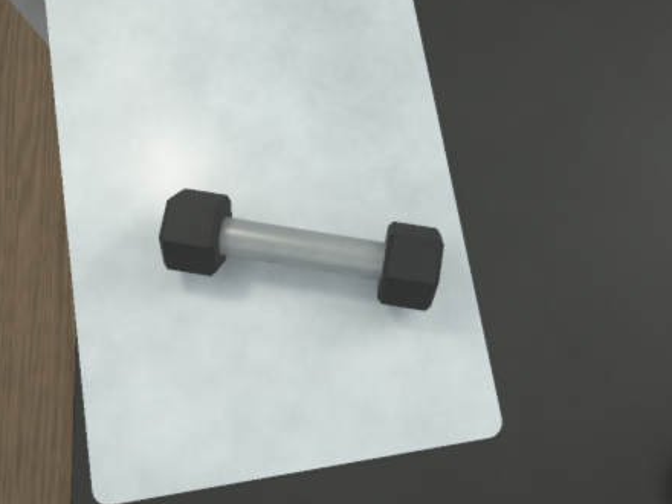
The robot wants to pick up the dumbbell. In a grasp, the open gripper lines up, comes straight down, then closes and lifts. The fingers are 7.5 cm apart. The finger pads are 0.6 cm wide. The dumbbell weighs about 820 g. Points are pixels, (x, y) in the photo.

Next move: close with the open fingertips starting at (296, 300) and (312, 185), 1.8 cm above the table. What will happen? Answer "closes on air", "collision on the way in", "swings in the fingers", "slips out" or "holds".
holds
